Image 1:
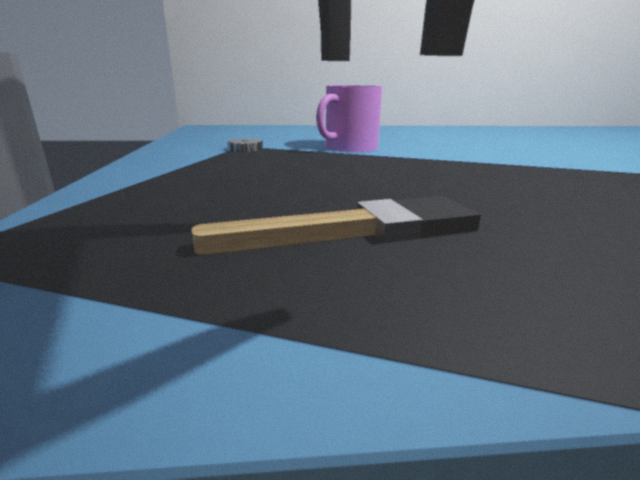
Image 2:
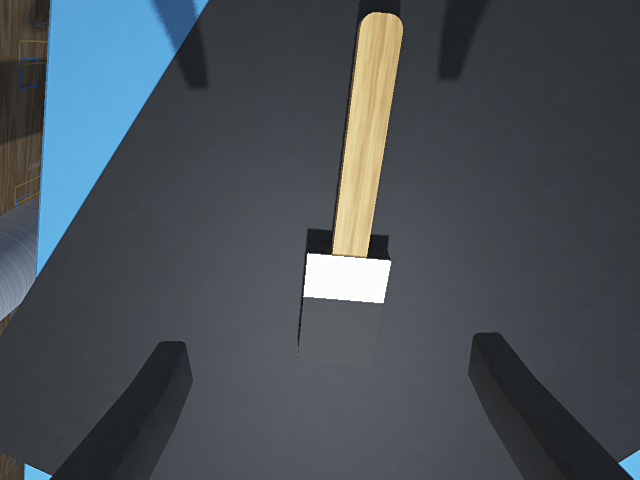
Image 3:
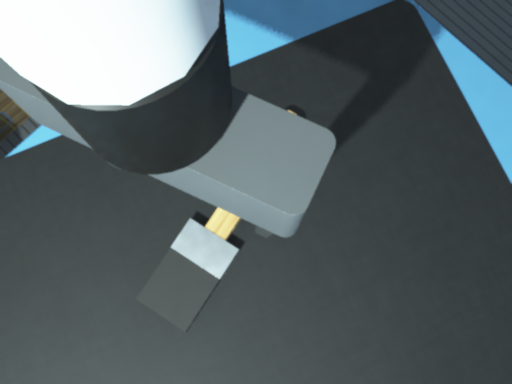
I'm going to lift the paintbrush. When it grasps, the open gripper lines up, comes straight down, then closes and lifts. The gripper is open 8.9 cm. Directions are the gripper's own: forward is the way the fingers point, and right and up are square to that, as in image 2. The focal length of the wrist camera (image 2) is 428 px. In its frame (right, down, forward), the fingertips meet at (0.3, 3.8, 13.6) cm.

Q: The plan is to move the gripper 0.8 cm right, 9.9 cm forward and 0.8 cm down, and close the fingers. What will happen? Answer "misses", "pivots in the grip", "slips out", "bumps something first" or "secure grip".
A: secure grip
